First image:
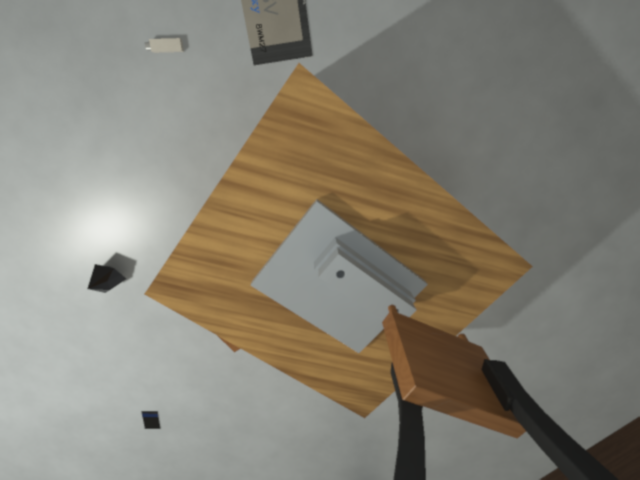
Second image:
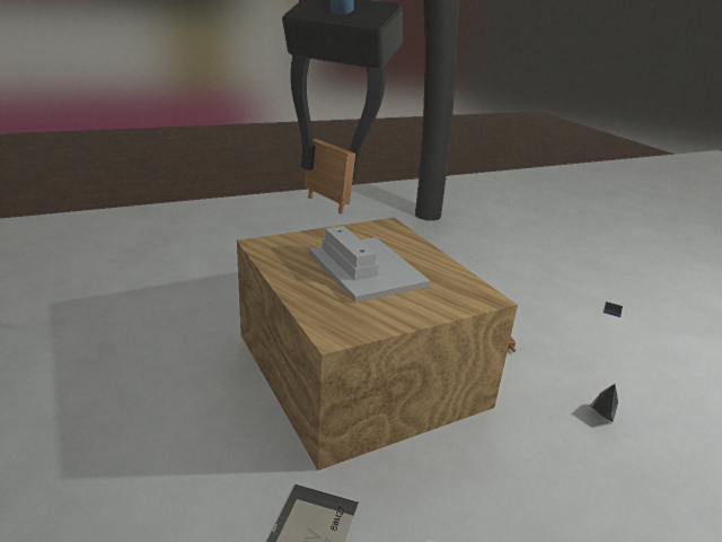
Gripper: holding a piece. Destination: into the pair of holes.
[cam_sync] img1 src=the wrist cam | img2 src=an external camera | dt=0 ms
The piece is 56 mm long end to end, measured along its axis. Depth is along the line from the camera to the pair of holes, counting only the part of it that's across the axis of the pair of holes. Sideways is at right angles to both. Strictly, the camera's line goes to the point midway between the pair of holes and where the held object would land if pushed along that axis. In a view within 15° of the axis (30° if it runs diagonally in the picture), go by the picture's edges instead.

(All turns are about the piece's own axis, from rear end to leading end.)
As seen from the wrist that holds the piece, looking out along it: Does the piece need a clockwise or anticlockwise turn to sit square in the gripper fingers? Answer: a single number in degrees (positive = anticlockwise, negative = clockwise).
+26
